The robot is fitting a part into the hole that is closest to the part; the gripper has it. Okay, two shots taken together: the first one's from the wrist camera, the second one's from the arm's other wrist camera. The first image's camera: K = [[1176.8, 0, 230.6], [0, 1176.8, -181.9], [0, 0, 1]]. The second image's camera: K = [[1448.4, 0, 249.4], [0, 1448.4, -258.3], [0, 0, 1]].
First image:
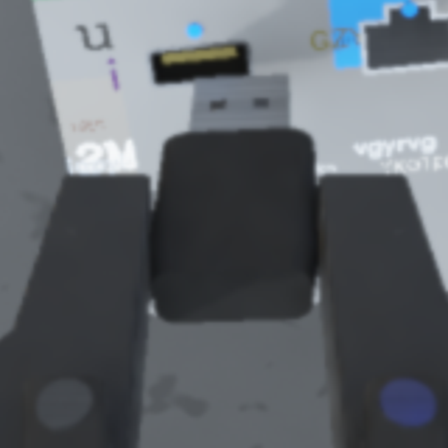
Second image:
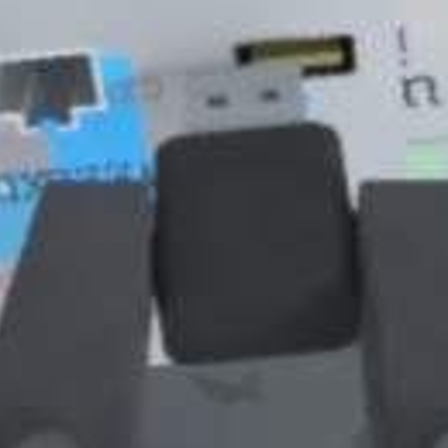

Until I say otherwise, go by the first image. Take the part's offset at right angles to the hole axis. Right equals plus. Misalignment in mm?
6 mm
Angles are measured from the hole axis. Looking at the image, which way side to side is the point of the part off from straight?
Right
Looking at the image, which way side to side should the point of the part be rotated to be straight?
Left
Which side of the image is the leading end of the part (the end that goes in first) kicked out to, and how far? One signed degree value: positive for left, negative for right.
-2°
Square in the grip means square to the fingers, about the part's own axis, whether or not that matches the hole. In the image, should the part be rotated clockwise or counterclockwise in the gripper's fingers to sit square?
clockwise
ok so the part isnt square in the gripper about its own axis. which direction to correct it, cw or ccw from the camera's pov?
cw
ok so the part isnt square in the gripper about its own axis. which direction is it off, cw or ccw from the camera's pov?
ccw
